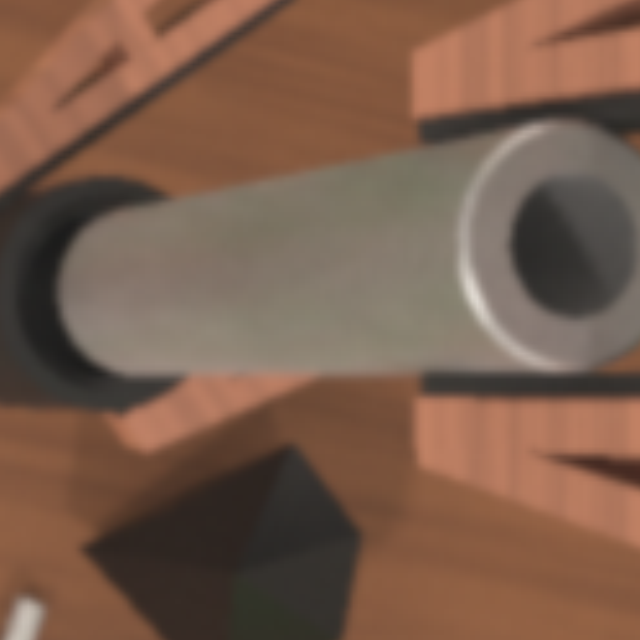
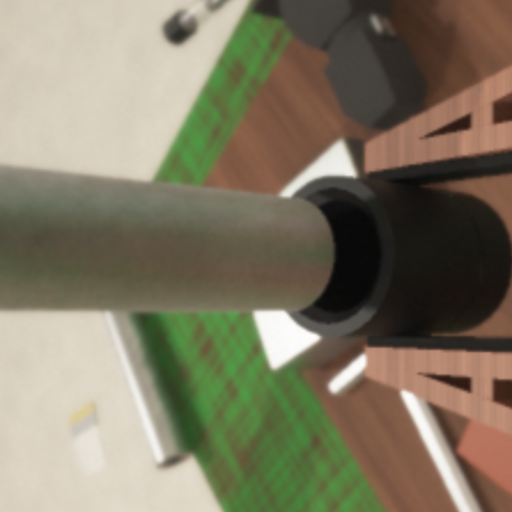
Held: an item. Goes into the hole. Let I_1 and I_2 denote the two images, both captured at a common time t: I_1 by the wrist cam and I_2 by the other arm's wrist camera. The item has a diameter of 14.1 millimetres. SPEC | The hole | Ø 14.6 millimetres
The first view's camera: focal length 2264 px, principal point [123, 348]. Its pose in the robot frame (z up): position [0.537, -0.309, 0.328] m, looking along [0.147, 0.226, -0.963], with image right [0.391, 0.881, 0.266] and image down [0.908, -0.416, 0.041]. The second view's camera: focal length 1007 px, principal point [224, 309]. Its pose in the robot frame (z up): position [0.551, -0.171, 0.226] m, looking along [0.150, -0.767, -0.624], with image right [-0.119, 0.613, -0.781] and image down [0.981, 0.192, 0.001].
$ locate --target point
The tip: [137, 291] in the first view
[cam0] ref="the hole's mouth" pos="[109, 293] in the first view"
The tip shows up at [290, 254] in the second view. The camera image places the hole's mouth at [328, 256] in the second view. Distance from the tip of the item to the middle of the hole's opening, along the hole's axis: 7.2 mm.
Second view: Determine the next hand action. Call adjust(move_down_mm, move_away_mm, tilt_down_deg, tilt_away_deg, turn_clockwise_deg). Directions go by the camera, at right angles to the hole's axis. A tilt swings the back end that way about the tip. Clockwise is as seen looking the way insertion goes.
adjust(-0.1, 0.0, 0, 0, 0)
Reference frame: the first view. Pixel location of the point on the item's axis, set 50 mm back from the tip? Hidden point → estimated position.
[403, 263]
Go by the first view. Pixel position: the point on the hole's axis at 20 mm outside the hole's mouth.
[192, 284]
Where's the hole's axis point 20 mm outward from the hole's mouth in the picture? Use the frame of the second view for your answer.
[214, 249]
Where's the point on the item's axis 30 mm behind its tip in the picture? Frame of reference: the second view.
[91, 243]
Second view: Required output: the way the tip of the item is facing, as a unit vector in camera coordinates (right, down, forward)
[0.72, 0.00, 0.69]
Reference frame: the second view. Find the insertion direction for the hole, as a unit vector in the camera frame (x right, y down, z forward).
[0.72, 0.00, 0.69]
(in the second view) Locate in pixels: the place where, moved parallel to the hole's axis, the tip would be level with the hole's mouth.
[328, 256]
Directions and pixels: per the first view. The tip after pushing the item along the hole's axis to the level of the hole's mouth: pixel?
[110, 294]
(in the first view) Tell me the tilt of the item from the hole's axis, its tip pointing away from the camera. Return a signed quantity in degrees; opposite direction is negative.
0
